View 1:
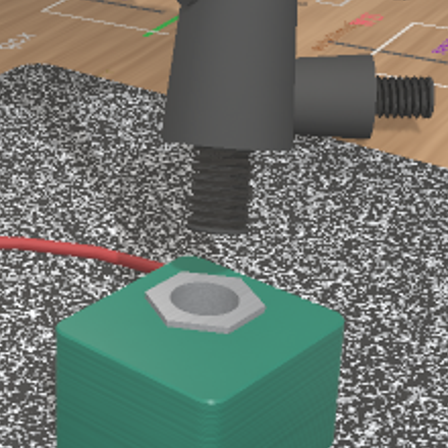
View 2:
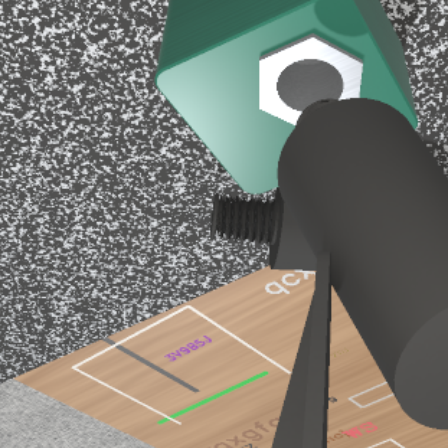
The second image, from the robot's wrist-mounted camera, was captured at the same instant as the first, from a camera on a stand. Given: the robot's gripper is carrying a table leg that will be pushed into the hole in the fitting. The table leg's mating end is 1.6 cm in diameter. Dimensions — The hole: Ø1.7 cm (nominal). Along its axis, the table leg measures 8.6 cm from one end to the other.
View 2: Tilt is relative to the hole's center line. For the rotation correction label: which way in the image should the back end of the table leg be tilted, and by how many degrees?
Left, 12.0°
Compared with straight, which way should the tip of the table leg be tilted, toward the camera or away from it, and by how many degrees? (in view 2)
Toward the camera, 16.2°
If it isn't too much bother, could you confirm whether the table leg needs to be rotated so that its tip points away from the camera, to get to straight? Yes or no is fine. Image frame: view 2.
No
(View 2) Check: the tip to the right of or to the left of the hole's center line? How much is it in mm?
3.2 mm right
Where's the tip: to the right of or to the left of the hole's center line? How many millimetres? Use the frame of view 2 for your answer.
3.2 mm right
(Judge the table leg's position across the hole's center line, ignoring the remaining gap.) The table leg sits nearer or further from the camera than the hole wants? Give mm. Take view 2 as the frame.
Nearer, 0.9 mm.
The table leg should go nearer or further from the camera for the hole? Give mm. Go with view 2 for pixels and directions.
Further, 0.9 mm.
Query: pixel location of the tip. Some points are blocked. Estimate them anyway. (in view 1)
(217, 230)
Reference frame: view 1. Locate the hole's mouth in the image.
(204, 298)
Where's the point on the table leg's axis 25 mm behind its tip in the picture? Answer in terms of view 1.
(226, 129)
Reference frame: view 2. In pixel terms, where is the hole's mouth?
(310, 86)
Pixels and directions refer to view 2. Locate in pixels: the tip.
(326, 128)
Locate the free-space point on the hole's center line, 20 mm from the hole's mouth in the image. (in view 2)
(313, 138)
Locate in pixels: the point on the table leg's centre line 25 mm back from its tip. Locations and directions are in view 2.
(355, 175)
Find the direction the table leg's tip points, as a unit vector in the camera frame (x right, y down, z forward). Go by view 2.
[-0.28, -0.44, 0.86]
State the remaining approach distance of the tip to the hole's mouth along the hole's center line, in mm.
18.0 mm
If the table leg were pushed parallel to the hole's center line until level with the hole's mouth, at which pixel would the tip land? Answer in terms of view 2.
(322, 82)
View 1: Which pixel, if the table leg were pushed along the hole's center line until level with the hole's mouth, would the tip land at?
(214, 294)
